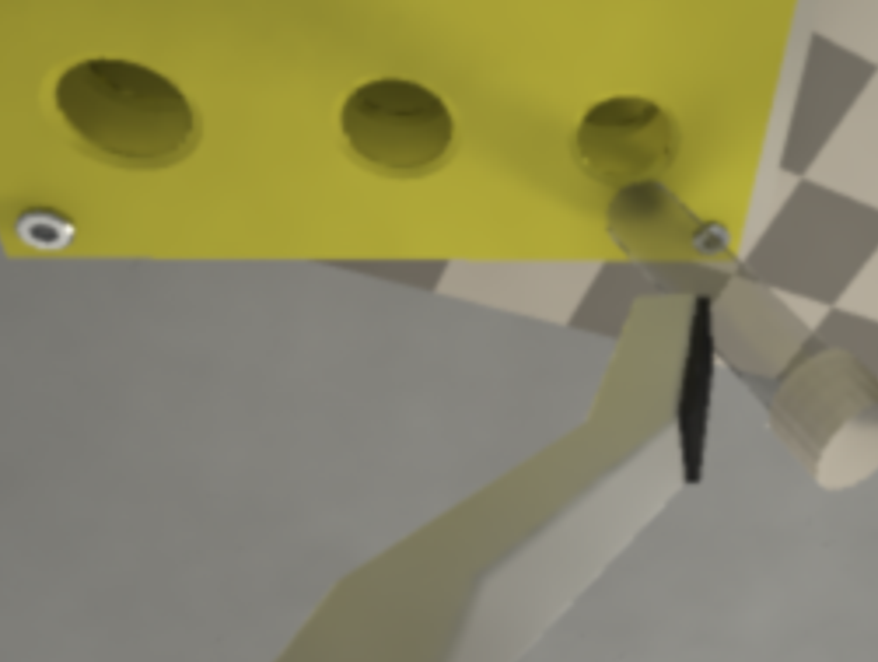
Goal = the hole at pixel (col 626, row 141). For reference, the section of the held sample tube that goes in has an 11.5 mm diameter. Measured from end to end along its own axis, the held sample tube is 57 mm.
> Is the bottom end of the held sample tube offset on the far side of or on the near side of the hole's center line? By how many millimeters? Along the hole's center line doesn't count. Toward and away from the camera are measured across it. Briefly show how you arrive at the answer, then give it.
Tip at [637, 210], hole at [626, 141]
Gap along the axis ≈ 1.9 mm
Pushed straight in, it lands at [635, 203]
Its miss has a component of 62.9 px to the far side
Scale that way ≈ 5.5 px/mm
Offset = 62.9 / 5.5 = 11.4 mm
Answer: 11.4 mm to the far side
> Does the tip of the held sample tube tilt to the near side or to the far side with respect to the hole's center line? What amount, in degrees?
2° to the near side
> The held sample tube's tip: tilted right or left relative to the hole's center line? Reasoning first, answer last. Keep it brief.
Tip at [637, 210]
50 mm back along its center line: [829, 409]
If it were straight, that would be at [704, 457]
The difference has a component of 134.1 px right
At about 8.08 px/mm, that's 134.1 / 8.08 = 16.6 mm
Its rear end leans asin(16.6 / 50) = 19° that way, so its tip points left
Answer: Left
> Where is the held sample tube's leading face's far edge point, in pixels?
[643, 235]
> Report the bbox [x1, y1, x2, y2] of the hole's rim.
[578, 99, 672, 180]
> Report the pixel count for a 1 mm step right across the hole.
6.9
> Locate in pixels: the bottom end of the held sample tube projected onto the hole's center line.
[628, 148]
